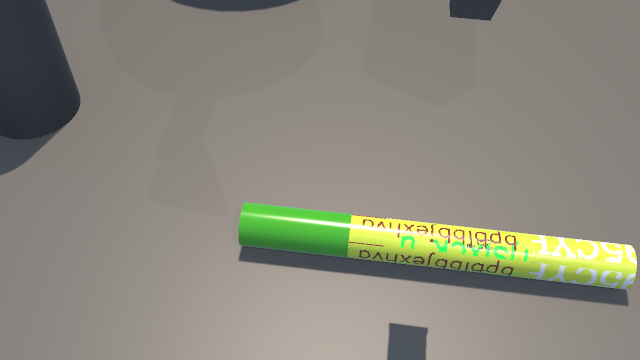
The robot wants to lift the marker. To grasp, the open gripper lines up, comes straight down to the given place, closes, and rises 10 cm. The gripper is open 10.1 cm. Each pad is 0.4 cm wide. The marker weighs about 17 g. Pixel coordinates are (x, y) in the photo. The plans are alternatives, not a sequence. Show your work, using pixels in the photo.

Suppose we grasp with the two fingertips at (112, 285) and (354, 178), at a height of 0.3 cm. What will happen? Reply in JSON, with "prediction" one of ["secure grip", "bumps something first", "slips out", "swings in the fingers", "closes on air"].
Way in: clear.
The fingers overlap it by 1.3 cm from their tips.
They meet a corner or a slope.
That's too steep for friction to hold.
Answer: {"prediction": "slips out"}

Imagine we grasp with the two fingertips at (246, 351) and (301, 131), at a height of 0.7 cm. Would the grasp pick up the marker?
Way in: clear.
The fingers overlap it by 0.9 cm from their tips.
Width at the pads: 1.5 cm
Once gripped, the pads press on it head-on.
Weight: about 17 g
Center of mass: (430, 244), 5.7 cm horizontally from the middle of where it's gripped
The pads can hold that.
Answer: Yes
